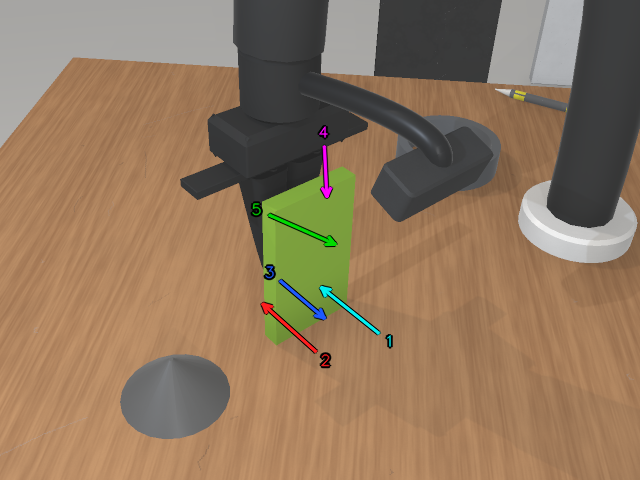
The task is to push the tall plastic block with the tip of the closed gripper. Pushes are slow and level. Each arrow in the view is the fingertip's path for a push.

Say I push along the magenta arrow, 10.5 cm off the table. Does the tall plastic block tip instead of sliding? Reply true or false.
true
